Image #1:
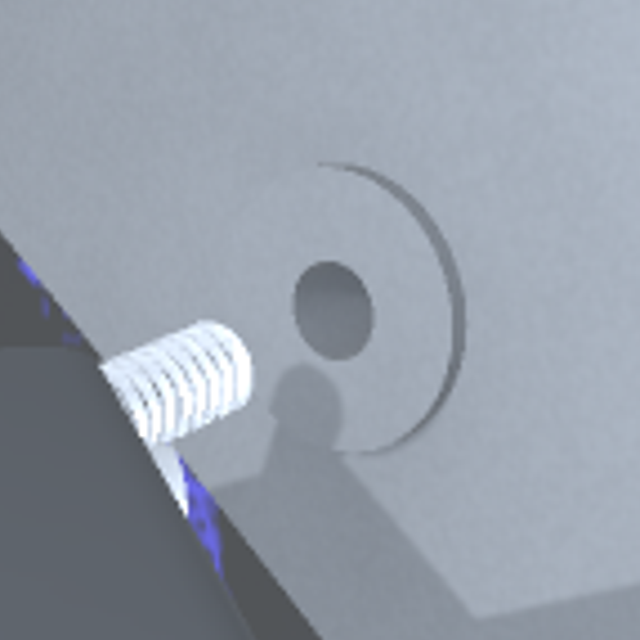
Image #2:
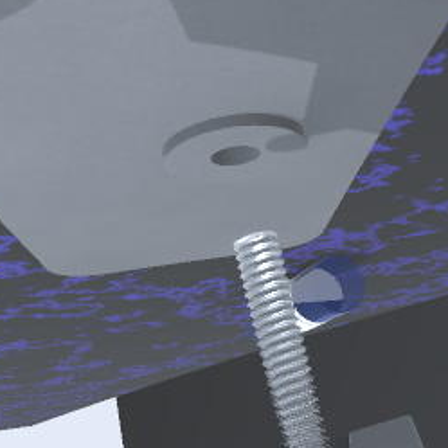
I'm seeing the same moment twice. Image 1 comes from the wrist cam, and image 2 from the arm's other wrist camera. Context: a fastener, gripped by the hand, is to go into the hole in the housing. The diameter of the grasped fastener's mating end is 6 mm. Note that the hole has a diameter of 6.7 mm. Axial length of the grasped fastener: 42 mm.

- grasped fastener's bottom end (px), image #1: (219, 365)
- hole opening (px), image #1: (332, 311)
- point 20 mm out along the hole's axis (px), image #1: (132, 373)
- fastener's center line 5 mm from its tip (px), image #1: (165, 389)
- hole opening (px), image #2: (235, 156)
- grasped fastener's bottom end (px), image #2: (254, 238)
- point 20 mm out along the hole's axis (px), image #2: (255, 301)
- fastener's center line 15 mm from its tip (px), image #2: (282, 350)
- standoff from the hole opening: 11.9 mm
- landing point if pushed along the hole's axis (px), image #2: (243, 153)
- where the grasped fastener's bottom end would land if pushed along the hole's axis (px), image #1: (332, 329)

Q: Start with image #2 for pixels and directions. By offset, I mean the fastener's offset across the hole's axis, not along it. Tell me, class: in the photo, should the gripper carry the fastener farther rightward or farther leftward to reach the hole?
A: It should carry it farther leftward.

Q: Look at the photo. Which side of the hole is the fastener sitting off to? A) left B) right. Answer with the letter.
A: B

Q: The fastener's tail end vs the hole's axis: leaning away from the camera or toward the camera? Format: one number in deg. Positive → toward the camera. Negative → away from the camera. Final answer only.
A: 1

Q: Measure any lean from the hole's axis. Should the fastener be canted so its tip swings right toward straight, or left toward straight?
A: Right

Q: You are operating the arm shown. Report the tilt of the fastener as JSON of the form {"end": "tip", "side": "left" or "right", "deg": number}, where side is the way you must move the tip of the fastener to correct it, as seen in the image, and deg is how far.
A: {"end": "tip", "side": "right", "deg": 6}

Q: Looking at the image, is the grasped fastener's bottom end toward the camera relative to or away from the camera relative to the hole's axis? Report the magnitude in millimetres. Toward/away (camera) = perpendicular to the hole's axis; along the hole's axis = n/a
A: toward, 0.6 mm
